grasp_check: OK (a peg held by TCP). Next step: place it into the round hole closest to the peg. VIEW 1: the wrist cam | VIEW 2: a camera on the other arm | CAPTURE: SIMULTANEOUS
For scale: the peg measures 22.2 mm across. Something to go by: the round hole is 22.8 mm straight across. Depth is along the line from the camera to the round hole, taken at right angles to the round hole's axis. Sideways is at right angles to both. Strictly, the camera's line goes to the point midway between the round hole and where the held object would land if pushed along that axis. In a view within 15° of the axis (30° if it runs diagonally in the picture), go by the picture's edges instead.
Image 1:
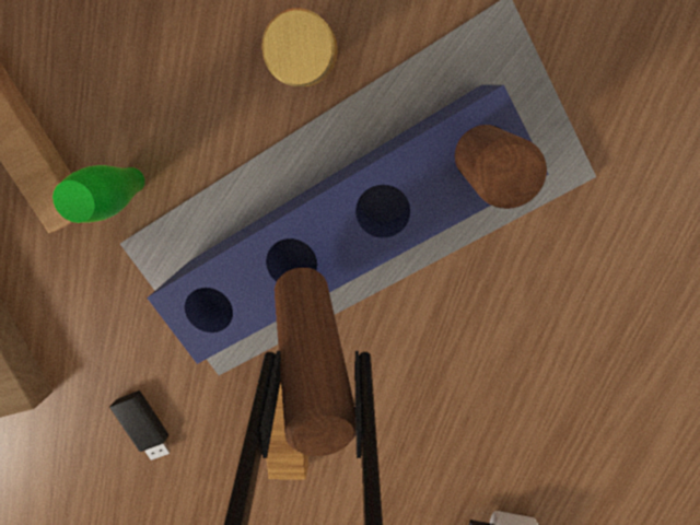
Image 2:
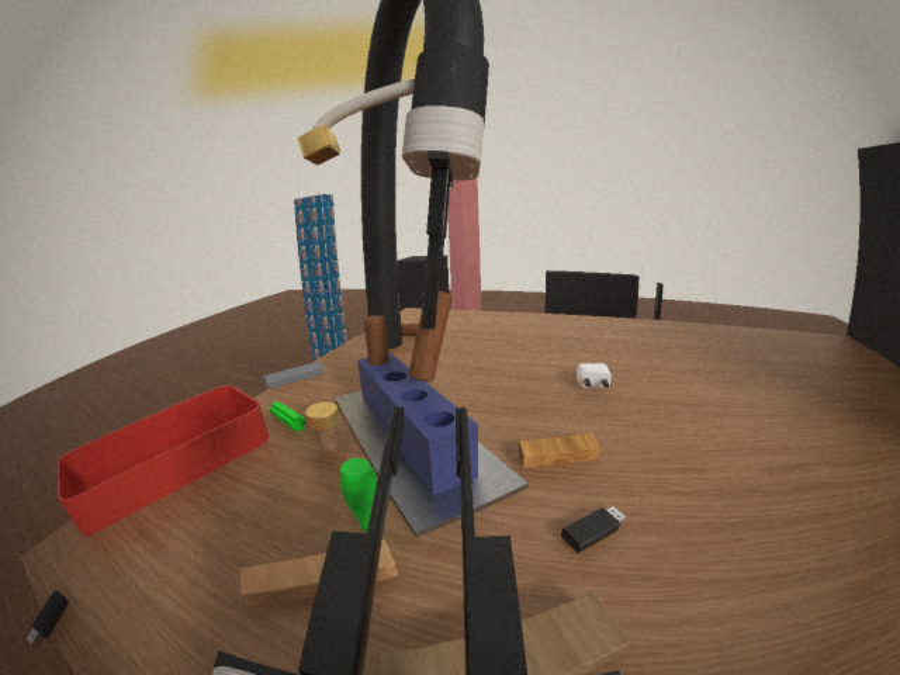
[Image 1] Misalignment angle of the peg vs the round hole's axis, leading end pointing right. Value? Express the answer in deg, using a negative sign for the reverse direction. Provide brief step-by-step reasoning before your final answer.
Leading end at (300, 287)
50 mm back along its center line: (314, 375)
If it were straight, that would be at (274, 345)
The difference has a component of 49.7 px right
At about 3.04 px/mm, that's 49.7 / 3.04 = 16.3 mm
Its back end leans asin(16.3 / 50) = 19° that way, so its leading end points left
Answer: -19

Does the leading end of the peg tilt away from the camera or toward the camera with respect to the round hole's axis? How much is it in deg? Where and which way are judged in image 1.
Toward, 7°

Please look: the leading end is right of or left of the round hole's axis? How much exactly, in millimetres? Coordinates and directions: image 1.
Right, 8.0 mm

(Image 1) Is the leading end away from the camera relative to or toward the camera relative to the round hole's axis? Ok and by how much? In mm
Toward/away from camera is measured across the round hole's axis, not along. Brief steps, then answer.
Image 1: leading end at (300, 287), round hole at (291, 263)
Image 2: leading end at (420, 378), round hole at (414, 395)
Let g be the gap along the axis, d the offset away from image 1's camera, and s the offset to the right in image 1
s ≈ 8.0 mm
In image 1 it looks 6.8 mm out along the axis: 0.38 g + 0.92 d - 0.04 s = 6.8
In image 2 it looks 13.2 mm out along the axis: 0.89 g - 0.27 d + 0.36 s = 13.2
Solving: g = 12.4 mm, d = 2.6 mm
Answer: Away, 2.6 mm
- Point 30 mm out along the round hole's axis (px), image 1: (276, 289)
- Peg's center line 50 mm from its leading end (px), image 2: (433, 320)
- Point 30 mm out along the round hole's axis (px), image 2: (411, 362)
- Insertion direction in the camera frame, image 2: [0.04, 0.95, 0.31]
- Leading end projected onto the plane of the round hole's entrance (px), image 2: (421, 391)
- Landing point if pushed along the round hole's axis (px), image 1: (305, 276)

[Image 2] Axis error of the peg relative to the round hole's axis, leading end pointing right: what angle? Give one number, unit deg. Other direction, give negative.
-16

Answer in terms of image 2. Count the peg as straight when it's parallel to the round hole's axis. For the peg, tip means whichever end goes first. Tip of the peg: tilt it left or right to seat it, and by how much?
Right by 16°
